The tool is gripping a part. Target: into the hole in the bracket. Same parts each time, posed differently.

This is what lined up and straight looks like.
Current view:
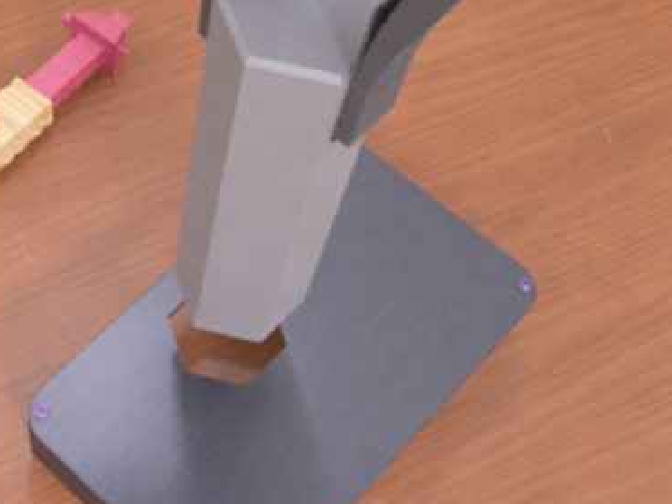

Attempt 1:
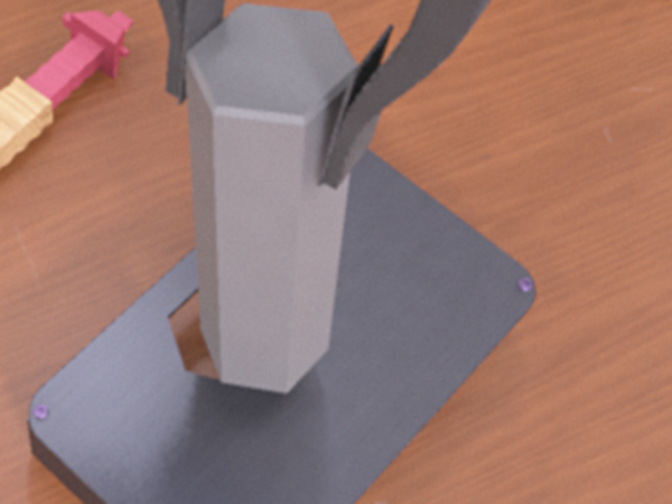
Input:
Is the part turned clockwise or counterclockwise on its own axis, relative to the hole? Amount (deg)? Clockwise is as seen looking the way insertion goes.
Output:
1° counterclockwise
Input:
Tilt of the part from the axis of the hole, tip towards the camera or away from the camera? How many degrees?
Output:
3° towards
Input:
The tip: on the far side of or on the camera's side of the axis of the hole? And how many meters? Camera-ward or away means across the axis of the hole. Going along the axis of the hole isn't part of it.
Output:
0.0055 m to the camera's side

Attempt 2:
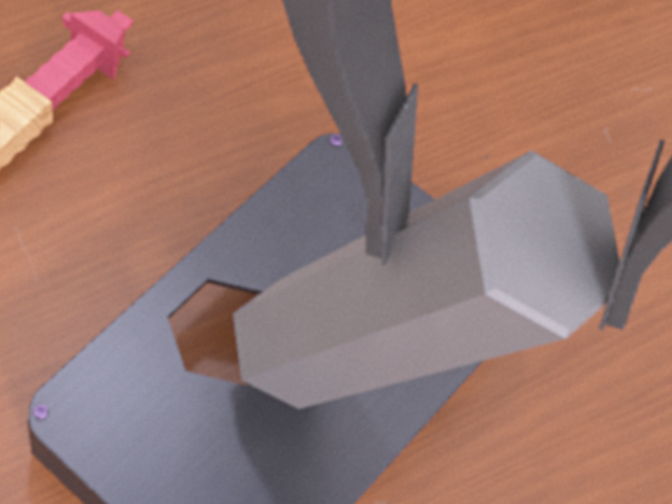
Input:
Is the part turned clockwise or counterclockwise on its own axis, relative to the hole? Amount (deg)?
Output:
7° clockwise
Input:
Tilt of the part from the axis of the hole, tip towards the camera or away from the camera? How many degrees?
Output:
9° away
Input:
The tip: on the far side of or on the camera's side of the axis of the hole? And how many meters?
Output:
0.0074 m to the camera's side

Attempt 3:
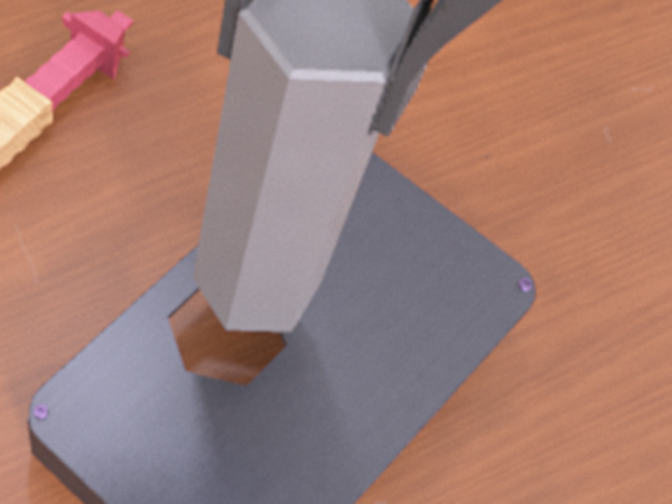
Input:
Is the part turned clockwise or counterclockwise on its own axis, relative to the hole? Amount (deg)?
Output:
13° counterclockwise
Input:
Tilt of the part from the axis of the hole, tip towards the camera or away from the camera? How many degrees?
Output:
0°
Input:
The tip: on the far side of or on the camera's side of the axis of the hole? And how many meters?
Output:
0.0065 m to the far side

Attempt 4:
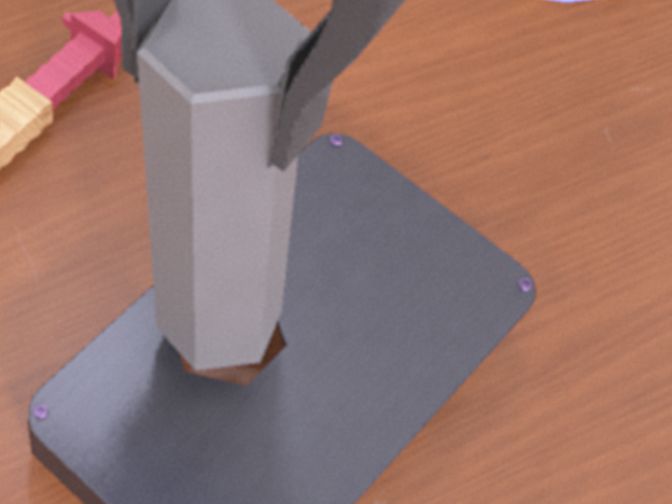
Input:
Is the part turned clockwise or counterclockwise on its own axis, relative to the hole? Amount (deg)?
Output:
20° counterclockwise
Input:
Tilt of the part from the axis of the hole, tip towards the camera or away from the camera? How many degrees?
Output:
4° towards
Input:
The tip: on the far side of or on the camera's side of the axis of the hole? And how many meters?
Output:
0.0020 m to the camera's side

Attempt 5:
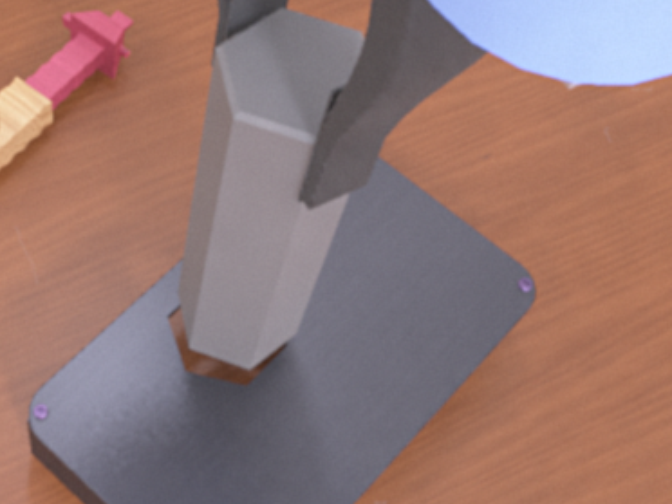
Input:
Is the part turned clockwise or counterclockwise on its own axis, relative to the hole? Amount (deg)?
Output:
7° clockwise
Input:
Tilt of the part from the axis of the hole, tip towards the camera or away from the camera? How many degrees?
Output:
0°
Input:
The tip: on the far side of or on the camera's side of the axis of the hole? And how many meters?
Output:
0.0021 m to the far side
